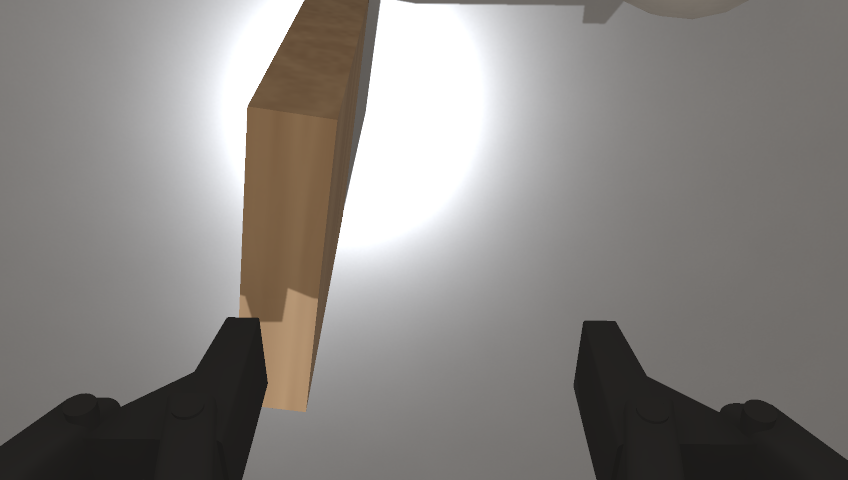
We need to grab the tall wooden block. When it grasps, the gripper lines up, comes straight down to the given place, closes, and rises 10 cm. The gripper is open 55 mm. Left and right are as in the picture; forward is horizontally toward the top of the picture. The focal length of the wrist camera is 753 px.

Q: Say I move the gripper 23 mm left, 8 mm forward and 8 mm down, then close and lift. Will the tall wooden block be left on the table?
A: Yes
